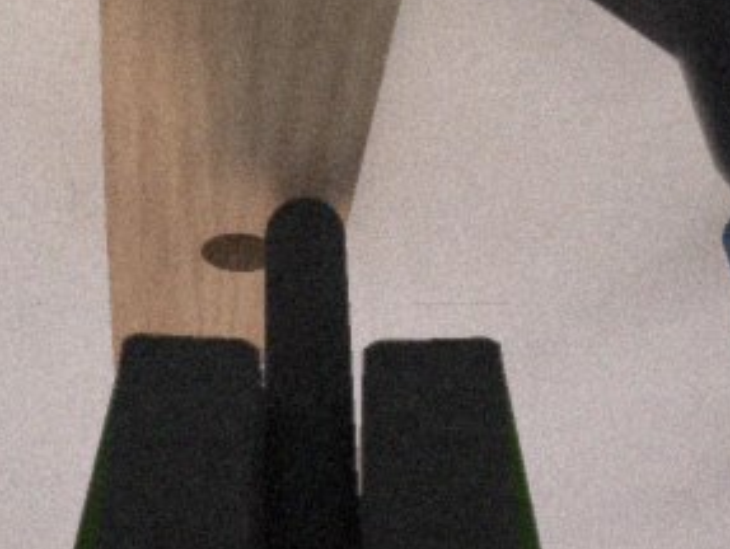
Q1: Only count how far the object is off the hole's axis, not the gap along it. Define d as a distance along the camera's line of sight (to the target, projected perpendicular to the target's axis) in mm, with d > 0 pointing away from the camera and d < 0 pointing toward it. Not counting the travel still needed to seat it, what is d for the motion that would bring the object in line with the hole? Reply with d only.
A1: 8.4

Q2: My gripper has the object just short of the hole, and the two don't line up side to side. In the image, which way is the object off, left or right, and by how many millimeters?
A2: Right, 5.5 mm
